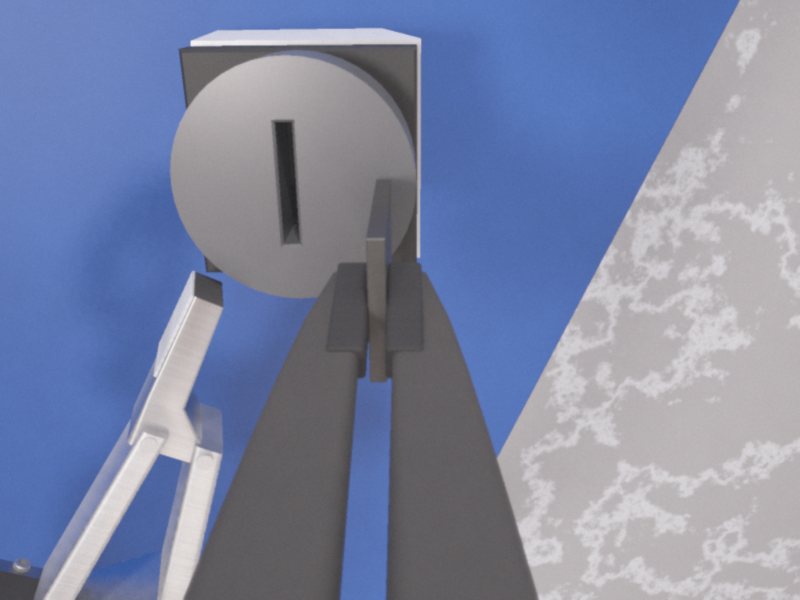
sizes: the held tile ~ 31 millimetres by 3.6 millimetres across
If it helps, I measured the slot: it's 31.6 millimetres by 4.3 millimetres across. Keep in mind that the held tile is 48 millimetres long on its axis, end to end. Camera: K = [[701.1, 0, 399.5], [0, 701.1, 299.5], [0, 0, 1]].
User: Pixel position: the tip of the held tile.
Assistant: (384, 238)
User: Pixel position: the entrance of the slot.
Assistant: (287, 185)
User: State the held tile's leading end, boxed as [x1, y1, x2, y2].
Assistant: [376, 179, 392, 293]
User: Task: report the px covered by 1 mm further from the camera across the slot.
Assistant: 3.8
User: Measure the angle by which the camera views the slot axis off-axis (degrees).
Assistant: 17
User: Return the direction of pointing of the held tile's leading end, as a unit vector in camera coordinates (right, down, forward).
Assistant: [0.01, -0.39, 0.92]
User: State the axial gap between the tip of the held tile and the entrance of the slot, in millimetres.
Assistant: 1.3
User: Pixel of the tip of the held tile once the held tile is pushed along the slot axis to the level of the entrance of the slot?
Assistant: (384, 236)
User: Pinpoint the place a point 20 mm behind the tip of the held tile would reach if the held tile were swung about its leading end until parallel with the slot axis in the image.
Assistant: (381, 264)
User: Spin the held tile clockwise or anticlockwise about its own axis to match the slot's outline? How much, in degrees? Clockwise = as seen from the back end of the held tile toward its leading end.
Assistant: 0 deg
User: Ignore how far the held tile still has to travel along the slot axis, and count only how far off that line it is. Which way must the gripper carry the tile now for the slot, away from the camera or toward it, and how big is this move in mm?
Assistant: Toward the camera, 4.2 mm.
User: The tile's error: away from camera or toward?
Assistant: Away from the camera.
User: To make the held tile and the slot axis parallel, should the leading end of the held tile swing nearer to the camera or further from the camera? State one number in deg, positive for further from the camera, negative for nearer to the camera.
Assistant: 0
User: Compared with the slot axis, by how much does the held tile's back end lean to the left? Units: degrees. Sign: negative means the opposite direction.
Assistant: 0
